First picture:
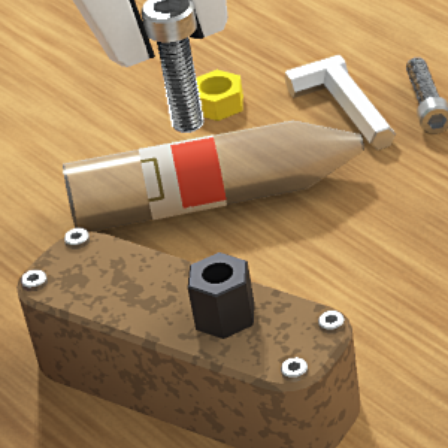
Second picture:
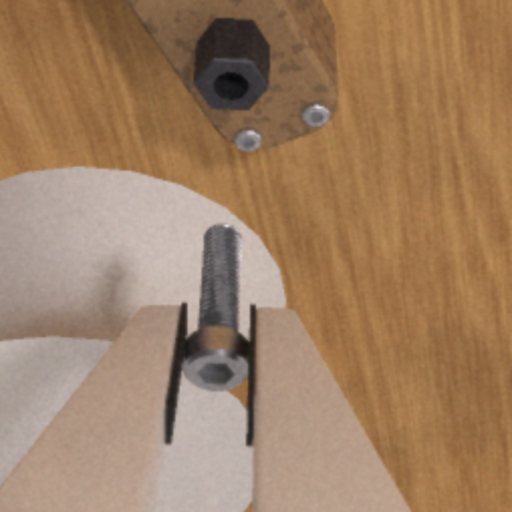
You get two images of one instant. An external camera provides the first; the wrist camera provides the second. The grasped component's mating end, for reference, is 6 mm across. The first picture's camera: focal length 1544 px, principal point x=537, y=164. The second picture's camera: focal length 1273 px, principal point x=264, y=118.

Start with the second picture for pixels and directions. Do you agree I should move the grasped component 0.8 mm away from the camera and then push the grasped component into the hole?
Yes. It's already straight, so go ahead.
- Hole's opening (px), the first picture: x=217, y=273
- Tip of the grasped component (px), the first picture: x=188, y=124
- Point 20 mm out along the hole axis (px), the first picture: x=203, y=198
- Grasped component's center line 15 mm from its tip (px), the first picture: x=176, y=59
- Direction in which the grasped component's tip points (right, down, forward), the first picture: [0.00, 0.78, 0.63]
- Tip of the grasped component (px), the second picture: x=222, y=236
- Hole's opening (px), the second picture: x=231, y=86
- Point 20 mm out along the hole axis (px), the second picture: x=227, y=162
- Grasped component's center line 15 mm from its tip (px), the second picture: x=219, y=310
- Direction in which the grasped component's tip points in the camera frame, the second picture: [0.01, -0.65, 0.76]
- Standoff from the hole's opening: 37.7 mm
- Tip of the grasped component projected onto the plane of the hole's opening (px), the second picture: x=230, y=82
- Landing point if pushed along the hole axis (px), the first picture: x=215, y=270

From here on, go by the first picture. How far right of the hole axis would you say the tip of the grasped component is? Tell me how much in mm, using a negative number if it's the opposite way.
-0.4

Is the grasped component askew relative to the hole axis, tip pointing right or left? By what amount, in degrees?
0°
